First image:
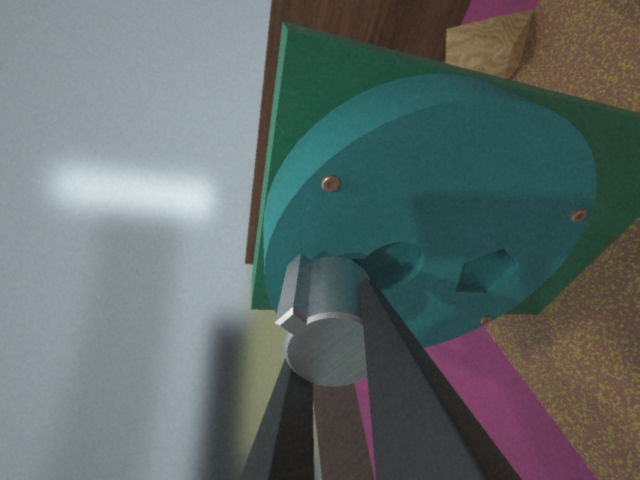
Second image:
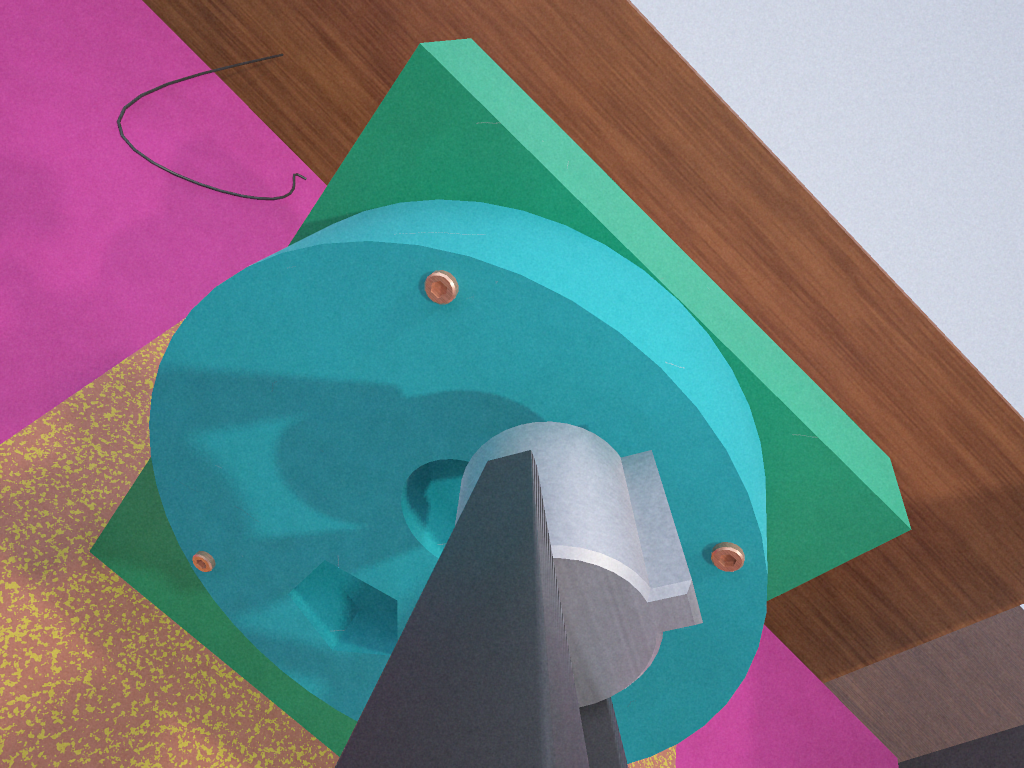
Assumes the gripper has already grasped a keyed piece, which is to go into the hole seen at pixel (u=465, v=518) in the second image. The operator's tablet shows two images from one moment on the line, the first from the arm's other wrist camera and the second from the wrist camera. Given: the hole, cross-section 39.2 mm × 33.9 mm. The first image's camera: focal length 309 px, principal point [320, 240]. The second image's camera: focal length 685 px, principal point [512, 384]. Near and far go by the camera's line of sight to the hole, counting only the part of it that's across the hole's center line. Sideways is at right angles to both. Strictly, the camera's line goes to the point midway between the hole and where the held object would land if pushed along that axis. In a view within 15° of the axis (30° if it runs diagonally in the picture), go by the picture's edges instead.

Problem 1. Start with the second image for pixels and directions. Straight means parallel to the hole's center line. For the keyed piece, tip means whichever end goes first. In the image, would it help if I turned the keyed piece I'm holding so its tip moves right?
Yes
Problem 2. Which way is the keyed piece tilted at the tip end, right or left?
Left
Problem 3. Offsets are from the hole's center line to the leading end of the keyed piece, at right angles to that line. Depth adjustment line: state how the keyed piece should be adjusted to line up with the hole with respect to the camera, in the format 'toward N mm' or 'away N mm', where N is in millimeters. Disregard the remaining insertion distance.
away 33 mm
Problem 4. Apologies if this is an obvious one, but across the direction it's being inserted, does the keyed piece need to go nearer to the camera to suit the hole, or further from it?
further
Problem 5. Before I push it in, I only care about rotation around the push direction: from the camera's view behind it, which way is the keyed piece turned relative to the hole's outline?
Clockwise
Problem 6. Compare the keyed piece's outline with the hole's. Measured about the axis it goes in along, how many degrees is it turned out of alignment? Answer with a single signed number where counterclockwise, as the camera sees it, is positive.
-32 degrees
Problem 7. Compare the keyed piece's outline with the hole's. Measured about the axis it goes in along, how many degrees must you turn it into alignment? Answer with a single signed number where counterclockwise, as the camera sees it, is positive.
+32 degrees
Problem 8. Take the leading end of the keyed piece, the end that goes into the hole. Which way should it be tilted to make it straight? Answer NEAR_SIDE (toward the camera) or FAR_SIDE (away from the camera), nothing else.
NEAR_SIDE
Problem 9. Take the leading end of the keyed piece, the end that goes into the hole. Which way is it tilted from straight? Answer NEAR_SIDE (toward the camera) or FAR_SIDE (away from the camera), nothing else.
FAR_SIDE
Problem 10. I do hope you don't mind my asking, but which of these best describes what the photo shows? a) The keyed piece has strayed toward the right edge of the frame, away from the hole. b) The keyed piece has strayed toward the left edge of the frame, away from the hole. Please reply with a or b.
a
